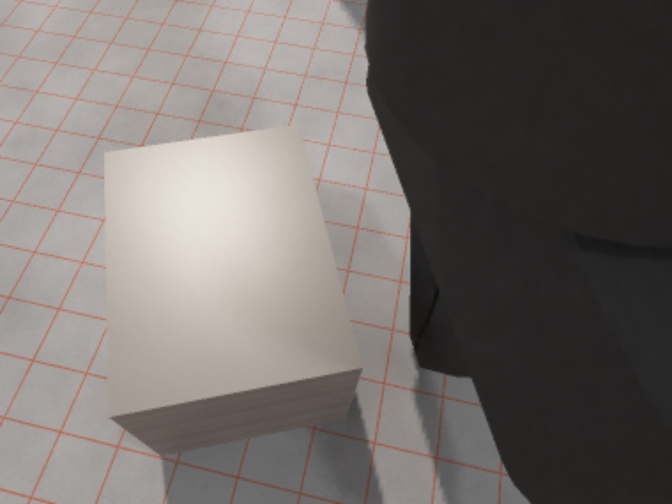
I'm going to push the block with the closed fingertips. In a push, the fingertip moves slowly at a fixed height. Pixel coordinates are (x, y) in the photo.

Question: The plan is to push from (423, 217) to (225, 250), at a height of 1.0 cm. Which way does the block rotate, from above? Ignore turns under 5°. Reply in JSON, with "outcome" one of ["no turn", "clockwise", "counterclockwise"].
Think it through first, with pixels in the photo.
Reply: In the photo, it goes mostly left.
The center of mass is at (229, 290). Projected to the push's height, it's at (235, 312).
The push's line passes above the center of mass.
Pushing left, above the center of mass, turns it counterclockwise.
Answer: {"outcome": "counterclockwise"}
